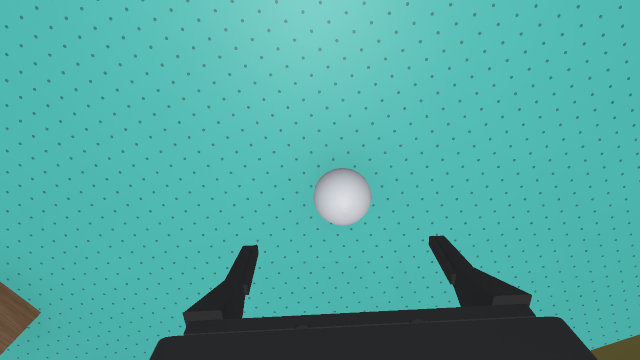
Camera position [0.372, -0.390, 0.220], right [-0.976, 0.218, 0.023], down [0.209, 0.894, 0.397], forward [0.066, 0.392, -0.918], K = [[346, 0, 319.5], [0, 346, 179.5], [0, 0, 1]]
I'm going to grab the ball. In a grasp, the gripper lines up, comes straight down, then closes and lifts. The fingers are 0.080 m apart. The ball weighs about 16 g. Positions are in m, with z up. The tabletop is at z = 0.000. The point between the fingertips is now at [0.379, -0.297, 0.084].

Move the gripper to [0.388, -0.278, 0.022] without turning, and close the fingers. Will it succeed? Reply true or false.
false
